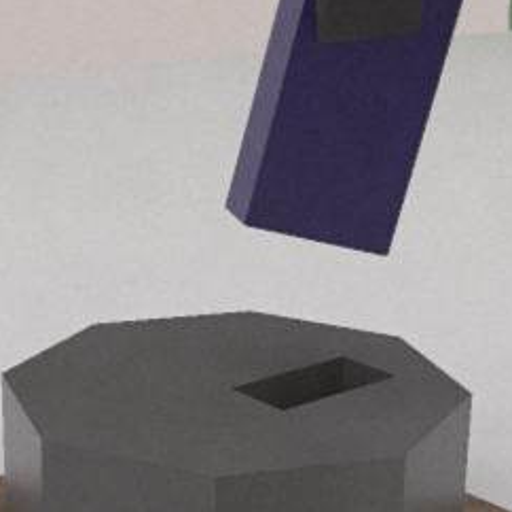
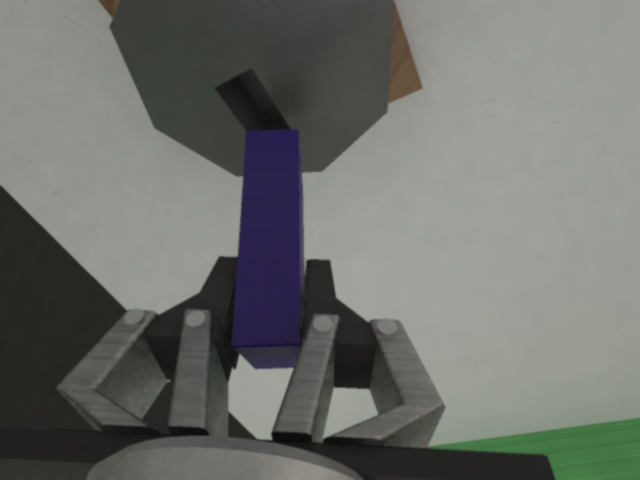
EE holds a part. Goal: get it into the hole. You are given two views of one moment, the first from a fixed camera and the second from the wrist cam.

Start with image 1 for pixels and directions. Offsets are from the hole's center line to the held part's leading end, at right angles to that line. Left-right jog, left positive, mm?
-3.3 mm

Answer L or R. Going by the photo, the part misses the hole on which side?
L

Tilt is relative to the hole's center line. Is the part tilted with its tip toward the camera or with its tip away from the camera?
It's tilted 6° with its tip toward the camera.

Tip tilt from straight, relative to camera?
6° toward the camera.

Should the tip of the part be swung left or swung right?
It should be swung right.

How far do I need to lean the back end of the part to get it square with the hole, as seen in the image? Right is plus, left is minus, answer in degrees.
-14°

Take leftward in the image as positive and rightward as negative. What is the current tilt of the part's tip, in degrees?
14°

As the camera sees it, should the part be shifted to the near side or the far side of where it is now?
the near side

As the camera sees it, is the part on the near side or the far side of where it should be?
the far side
